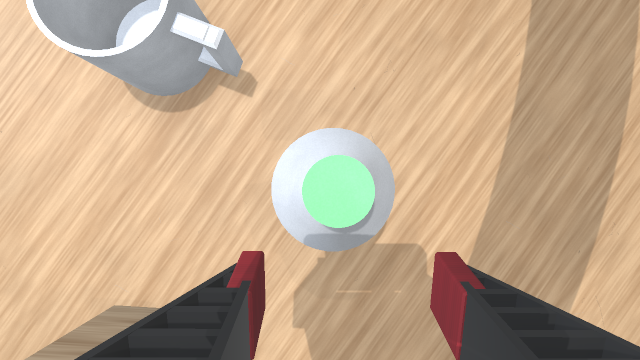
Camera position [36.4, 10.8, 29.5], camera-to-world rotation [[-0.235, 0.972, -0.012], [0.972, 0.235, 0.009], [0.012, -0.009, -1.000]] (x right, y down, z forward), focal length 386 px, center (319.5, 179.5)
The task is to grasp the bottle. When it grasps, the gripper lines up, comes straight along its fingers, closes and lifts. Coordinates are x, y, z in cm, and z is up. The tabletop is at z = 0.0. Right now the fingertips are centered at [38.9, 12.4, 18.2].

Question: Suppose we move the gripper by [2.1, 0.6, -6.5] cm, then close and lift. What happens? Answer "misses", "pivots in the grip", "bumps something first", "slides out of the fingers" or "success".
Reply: misses

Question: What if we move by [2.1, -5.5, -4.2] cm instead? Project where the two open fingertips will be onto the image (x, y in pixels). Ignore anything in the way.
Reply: [132, 273] and [255, 273]

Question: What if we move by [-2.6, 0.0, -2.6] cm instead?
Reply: [291, 192] and [427, 193]

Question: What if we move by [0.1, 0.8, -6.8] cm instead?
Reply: [299, 249] and [404, 250]

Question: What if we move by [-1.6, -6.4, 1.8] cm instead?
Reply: [19, 174] and [219, 175]

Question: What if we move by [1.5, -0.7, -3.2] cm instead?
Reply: [249, 292] and [379, 293]

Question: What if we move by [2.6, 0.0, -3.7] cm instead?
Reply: [261, 321] and [388, 322]

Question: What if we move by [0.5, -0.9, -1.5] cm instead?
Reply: [241, 277] and [388, 278]
